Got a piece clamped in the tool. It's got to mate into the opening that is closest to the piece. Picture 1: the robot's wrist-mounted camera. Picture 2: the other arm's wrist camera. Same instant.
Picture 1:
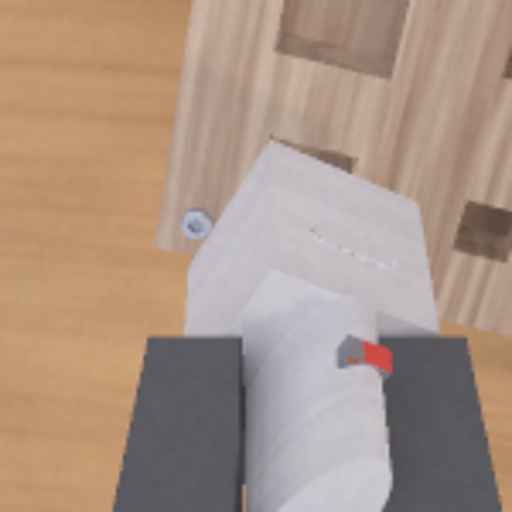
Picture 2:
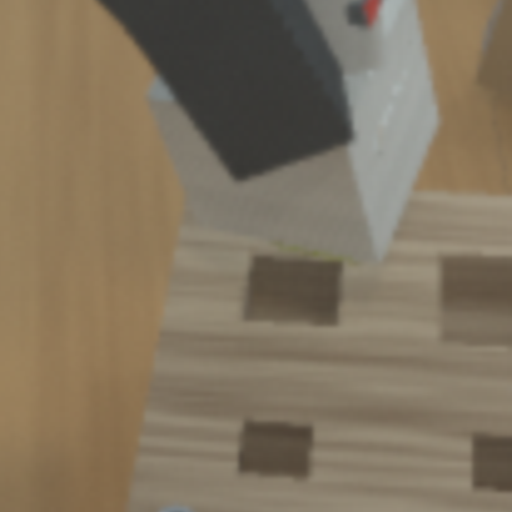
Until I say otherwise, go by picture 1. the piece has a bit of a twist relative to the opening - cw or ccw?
cw
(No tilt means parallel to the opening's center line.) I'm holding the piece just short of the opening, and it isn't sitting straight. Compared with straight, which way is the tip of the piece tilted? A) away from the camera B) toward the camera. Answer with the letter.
B
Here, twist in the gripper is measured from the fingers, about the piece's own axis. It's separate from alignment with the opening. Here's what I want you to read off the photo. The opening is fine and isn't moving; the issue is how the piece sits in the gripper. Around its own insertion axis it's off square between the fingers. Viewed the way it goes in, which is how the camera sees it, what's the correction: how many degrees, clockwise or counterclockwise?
28.9 degrees counterclockwise
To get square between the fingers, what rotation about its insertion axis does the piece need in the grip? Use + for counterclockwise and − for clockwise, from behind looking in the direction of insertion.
28.9°
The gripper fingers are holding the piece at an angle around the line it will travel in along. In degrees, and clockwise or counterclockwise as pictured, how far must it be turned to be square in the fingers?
28.9 degrees, counterclockwise
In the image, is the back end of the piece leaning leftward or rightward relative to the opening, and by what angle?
Rightward, 14.4°
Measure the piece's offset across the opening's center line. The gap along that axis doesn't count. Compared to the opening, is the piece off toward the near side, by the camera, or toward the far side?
Toward the near side, 4 mm.
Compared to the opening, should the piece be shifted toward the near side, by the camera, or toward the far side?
Toward the far side, 4 mm.
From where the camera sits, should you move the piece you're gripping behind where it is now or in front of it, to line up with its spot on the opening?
Behind
